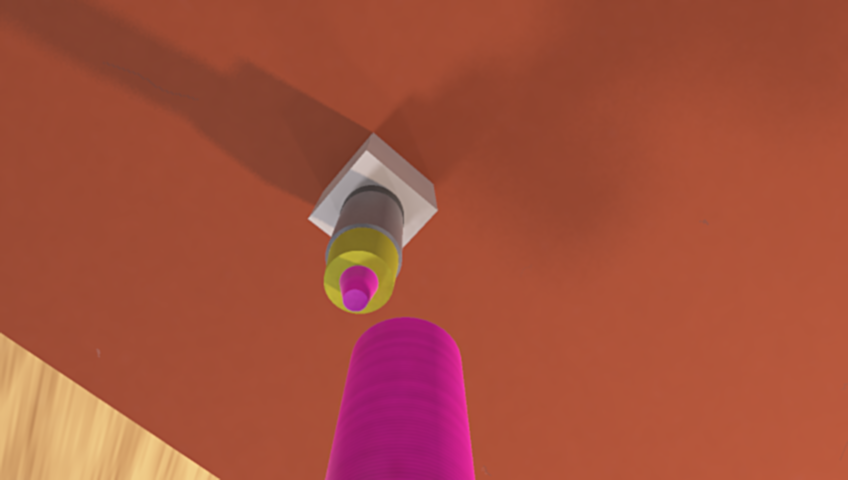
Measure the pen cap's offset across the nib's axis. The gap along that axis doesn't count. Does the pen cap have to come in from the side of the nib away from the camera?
Yes
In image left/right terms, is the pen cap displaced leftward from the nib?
No
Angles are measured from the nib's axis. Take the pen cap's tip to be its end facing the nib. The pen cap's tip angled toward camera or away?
toward
